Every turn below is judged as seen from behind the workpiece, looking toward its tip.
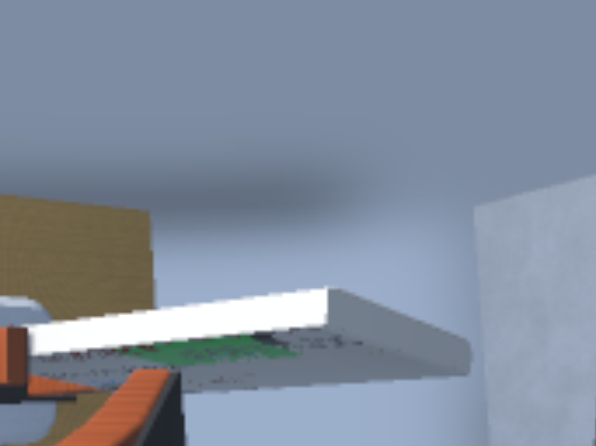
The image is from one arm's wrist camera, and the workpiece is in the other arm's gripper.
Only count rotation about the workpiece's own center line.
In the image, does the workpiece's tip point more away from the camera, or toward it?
toward
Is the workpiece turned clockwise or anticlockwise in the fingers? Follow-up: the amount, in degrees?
9° anticlockwise
